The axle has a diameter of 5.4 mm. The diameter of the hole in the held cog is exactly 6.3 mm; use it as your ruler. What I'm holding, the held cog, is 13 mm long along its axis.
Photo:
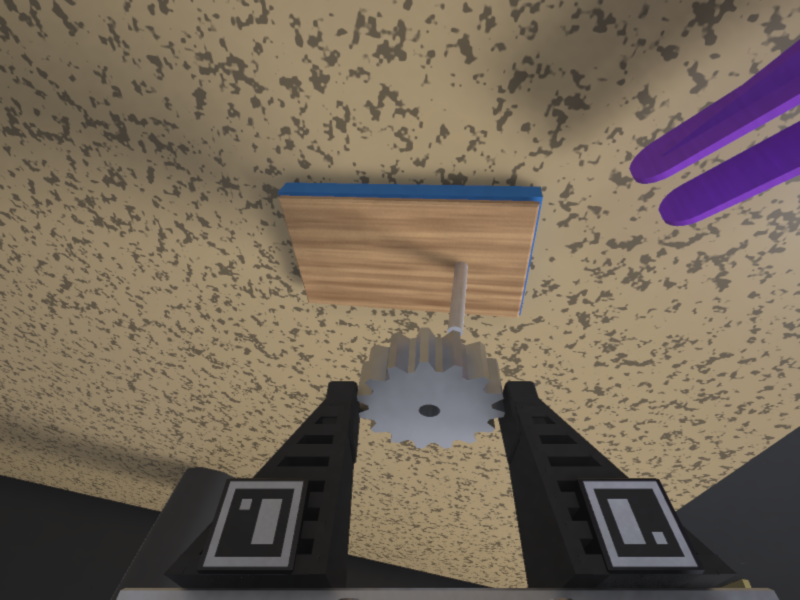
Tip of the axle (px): (455, 332)
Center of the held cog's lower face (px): (429, 376)
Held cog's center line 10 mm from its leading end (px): (429, 403)
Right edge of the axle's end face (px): (462, 333)
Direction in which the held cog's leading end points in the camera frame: [0.07, -0.65, 0.76]
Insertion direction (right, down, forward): [0.17, -0.65, 0.74]
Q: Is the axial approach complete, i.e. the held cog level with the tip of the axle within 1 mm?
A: No
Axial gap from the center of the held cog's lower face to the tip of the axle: 1.88 cm
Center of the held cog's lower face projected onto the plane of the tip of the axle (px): (435, 333)
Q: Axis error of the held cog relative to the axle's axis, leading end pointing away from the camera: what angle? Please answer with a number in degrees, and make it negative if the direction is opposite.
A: 1
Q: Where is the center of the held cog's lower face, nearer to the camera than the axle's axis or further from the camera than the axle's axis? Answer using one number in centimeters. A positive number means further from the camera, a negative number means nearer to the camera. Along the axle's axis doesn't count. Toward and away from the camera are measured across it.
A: 0.18
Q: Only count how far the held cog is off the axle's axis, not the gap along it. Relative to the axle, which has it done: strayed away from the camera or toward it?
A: away
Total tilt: 6 degrees
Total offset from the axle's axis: 0.68 cm
